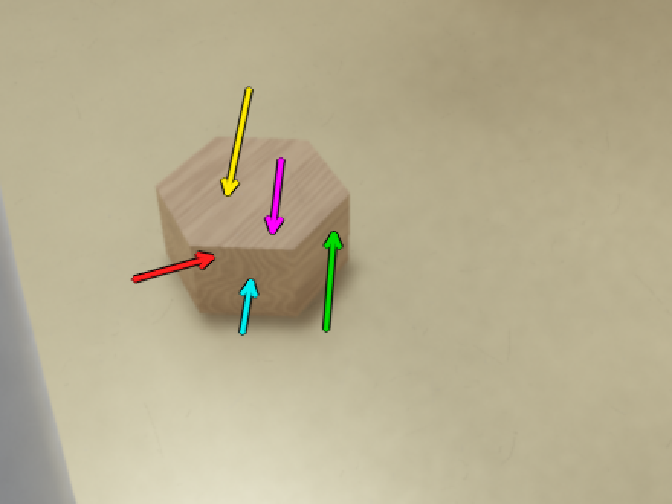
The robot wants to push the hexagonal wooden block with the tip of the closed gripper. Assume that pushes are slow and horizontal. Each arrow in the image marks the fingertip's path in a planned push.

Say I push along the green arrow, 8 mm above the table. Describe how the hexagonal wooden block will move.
It slides, and turns counterclockwise by about 20° (seen from above).
